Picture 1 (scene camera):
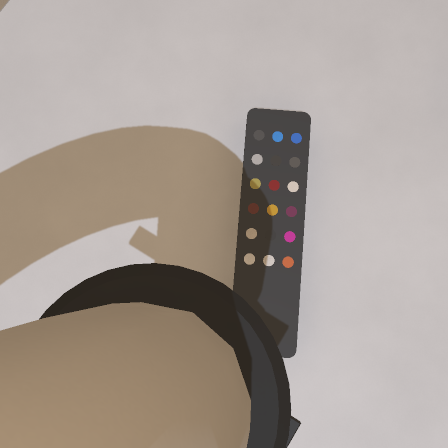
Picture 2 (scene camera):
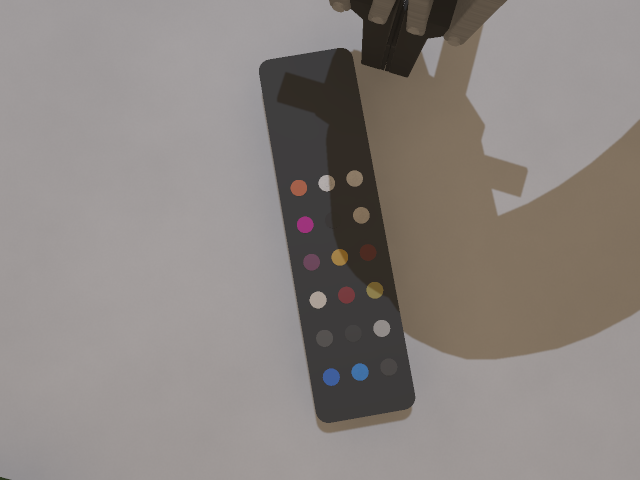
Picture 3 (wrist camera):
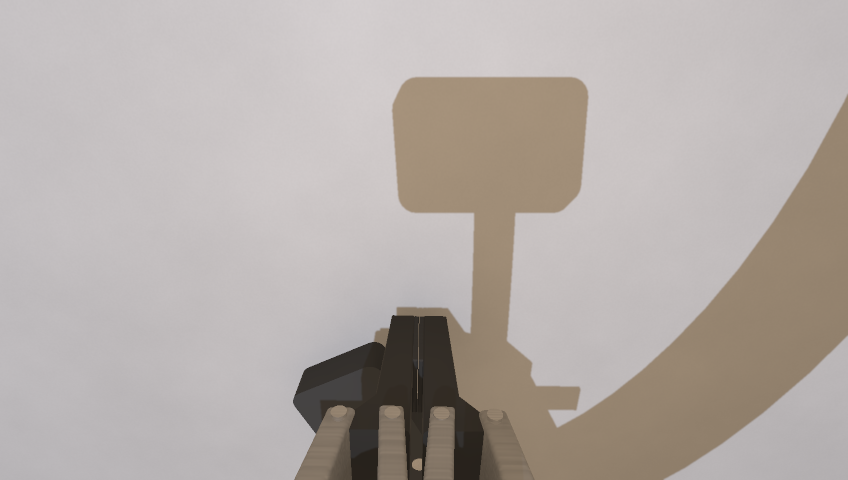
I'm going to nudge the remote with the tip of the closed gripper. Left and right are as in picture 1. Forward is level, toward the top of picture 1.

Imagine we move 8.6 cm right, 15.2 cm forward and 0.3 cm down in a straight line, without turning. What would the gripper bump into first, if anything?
The remote
